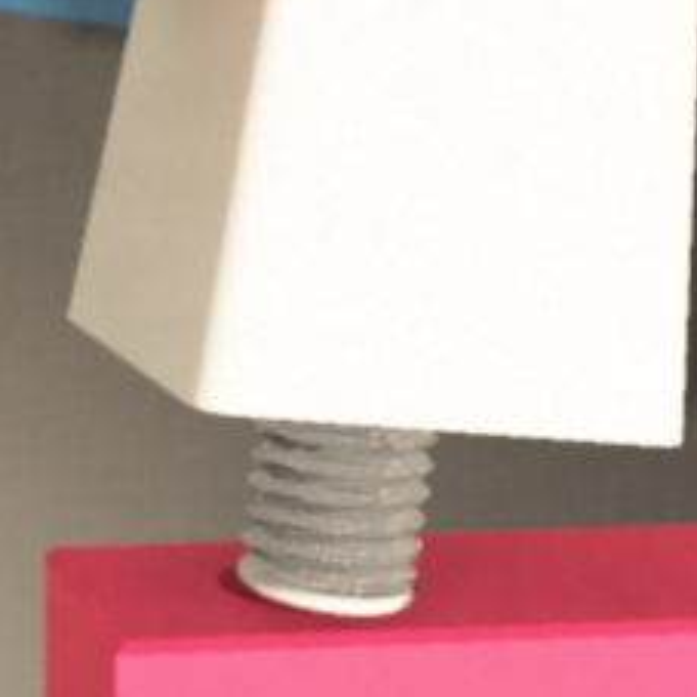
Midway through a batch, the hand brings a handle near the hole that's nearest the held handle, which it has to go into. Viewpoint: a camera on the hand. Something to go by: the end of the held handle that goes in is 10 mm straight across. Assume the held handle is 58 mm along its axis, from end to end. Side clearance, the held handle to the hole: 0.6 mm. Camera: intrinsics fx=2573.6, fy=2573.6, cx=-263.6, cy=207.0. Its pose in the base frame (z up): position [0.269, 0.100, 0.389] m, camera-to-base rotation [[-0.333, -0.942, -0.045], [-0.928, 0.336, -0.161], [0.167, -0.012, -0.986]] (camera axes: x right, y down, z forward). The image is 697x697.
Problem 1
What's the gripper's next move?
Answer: Tilt the handle's tail end 6 degrees to the left, pivoting on its leading end. Move the handle 3.5 mm away from the viewer. Then guide it straight in.
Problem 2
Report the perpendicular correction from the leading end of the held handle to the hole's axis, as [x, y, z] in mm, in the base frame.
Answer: [0.2, -1.1, -3.4]
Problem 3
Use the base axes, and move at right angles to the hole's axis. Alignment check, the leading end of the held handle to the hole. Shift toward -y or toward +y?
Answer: -y
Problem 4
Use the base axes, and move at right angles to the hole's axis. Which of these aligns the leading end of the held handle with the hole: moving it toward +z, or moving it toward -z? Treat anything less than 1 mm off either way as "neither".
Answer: -z
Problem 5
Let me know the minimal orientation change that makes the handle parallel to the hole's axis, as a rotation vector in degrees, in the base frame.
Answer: [-1, 1, 6]
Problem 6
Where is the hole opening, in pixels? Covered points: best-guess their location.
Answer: (316,583)
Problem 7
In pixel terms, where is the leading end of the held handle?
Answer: (324,589)
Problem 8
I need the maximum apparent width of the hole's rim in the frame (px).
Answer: 199 px
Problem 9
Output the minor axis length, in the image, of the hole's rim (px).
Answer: 54 px
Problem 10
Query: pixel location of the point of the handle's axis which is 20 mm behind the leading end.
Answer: (371,237)
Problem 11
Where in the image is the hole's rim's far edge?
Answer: (317,557)
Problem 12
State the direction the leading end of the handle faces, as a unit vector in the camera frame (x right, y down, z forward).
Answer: [-0.10, 0.99, 0.13]
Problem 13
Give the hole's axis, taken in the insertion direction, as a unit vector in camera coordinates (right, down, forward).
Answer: [0.02, 0.99, 0.14]
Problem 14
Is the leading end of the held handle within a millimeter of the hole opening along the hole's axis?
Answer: yes
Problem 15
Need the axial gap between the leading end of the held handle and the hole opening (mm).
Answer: 0.7 mm
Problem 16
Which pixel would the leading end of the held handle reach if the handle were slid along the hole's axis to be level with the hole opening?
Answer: (323,600)
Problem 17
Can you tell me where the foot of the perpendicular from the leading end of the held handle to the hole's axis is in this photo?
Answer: (316,571)
